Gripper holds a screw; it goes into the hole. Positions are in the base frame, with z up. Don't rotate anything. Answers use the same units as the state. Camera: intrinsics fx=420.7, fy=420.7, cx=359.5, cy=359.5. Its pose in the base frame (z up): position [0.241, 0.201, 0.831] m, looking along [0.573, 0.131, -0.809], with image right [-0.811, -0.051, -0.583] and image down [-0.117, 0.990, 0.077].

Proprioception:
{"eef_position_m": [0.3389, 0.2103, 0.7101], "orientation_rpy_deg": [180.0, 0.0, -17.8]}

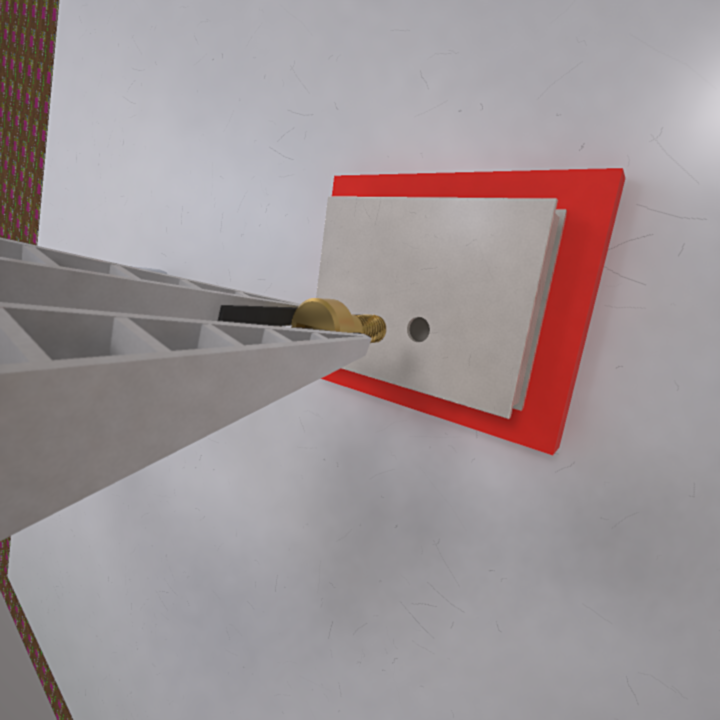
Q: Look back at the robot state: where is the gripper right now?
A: [0.3389, 0.2103, 0.7101]

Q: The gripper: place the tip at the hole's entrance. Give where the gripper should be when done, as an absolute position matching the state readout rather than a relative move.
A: [0.3402, 0.2115, 0.6692]
